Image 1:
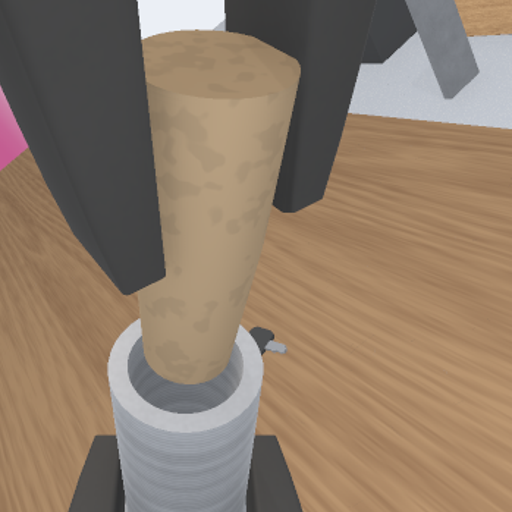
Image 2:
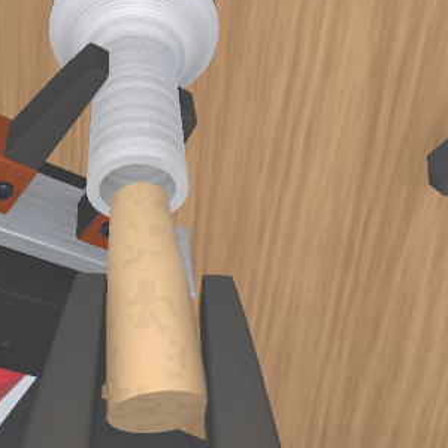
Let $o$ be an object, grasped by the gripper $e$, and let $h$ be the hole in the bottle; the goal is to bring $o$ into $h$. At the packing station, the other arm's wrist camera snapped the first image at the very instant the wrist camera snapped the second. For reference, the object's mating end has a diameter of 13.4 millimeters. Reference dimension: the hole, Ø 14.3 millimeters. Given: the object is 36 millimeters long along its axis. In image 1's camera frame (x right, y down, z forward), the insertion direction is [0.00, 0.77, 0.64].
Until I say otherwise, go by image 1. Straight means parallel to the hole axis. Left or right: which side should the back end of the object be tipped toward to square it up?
Left
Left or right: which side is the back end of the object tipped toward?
Right
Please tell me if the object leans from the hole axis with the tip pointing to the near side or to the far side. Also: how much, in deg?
near side, 1°
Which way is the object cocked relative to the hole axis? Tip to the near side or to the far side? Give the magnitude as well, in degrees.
near side, 1°
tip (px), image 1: [187, 348]
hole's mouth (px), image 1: [185, 362]
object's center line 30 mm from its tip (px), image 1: [207, 124]
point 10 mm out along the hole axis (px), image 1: [185, 306]
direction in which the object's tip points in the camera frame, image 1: [-0.06, 0.78, 0.63]
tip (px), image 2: [139, 201]
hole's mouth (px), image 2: [137, 190]
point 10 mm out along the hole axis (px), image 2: [138, 235]
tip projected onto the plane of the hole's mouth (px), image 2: [139, 190]
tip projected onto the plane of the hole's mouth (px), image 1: [187, 361]
